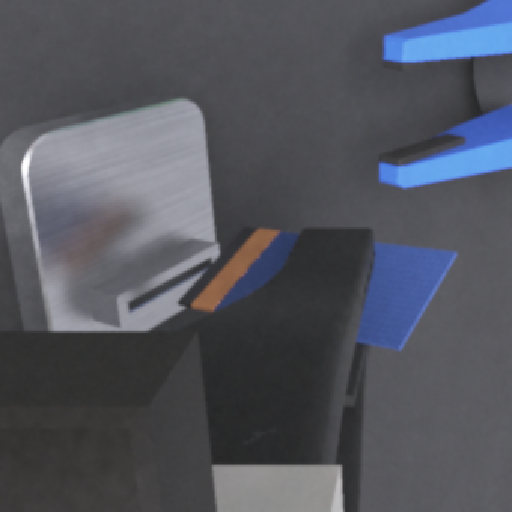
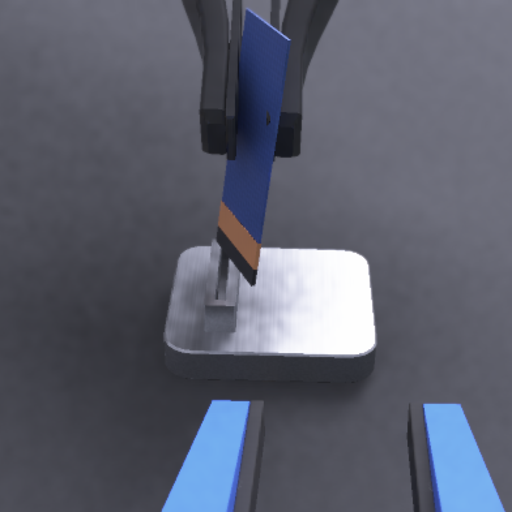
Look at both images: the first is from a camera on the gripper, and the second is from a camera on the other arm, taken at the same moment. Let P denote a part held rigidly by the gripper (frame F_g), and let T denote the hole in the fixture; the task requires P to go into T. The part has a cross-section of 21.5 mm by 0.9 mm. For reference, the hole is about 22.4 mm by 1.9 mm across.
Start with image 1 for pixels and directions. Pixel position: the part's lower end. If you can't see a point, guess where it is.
(213, 264)
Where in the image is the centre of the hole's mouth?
(173, 282)
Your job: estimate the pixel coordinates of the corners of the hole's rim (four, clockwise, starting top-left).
(128, 302), (212, 257), (212, 265), (130, 312)
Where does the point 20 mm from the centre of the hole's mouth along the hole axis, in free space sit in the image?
(254, 301)
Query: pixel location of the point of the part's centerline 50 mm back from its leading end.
(417, 296)
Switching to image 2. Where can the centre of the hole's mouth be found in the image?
(223, 270)
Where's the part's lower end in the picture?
(234, 262)
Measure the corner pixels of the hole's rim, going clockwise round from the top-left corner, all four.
(222, 244), (230, 244), (224, 299), (216, 299)
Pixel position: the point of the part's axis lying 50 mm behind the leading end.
(266, 35)
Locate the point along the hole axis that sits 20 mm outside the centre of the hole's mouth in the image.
(223, 192)
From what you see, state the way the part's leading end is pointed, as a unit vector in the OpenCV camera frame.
[-0.18, 0.86, 0.47]
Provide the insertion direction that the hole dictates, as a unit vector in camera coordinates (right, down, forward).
[-0.08, 0.81, 0.58]
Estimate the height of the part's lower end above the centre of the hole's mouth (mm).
5.8 mm
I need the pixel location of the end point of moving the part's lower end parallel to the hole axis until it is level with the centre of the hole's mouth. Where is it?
(234, 284)
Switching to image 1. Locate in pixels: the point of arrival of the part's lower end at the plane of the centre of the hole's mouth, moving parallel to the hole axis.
(191, 259)
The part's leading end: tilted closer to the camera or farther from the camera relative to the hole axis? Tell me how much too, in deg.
farther, 9 degrees
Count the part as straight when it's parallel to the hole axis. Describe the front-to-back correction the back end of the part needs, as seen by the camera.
Leaning away from the camera
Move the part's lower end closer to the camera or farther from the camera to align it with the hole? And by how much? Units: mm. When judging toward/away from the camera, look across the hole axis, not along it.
closer, 3.1 mm
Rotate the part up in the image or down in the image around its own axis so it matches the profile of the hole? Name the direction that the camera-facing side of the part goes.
up
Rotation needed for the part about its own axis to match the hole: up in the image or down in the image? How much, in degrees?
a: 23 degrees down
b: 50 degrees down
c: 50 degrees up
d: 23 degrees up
d
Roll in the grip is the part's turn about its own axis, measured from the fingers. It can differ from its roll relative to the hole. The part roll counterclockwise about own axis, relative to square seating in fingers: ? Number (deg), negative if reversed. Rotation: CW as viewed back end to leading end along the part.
+24
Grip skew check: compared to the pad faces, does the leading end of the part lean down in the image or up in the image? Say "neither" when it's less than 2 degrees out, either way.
down
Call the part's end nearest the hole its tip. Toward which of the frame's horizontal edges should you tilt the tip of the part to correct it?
Toward the top edge
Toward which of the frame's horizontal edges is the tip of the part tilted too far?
Toward the bottom edge
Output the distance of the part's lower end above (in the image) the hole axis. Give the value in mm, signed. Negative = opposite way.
+5.3
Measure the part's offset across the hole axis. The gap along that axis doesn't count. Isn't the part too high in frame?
Yes
